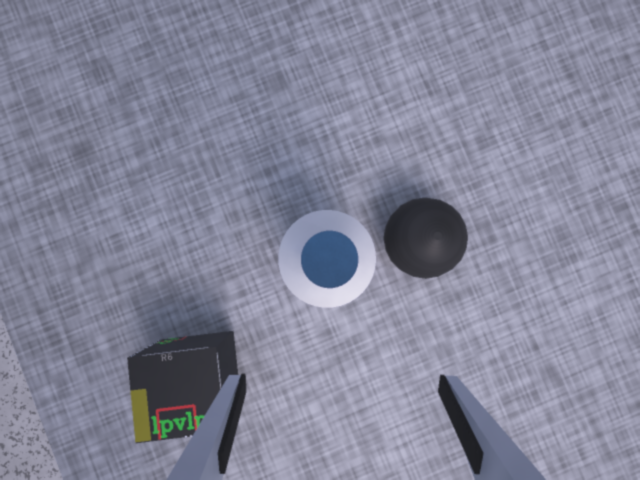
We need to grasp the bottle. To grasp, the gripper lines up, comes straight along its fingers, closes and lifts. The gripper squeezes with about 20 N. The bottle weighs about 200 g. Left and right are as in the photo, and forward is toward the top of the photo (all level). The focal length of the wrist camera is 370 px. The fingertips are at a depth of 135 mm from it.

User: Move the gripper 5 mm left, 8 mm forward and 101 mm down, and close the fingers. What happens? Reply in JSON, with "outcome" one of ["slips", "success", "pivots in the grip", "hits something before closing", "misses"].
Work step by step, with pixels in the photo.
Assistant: Open fingertips: [268, 315] and [377, 316]
Their height above the table: 77 mm
Way in: clear.
Between the pads: nothing. They close 4 mm to the side of it.
Answer: {"outcome": "misses"}

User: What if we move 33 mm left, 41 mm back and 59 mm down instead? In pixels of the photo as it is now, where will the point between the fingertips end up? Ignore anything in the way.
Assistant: [271, 423]

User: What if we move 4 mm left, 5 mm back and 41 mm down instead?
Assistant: [327, 363]
